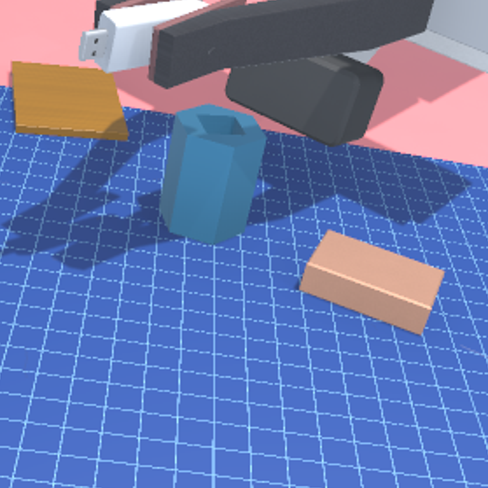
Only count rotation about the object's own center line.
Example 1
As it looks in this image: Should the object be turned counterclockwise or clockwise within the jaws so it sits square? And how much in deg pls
counterclockwise, 7.7 degrees
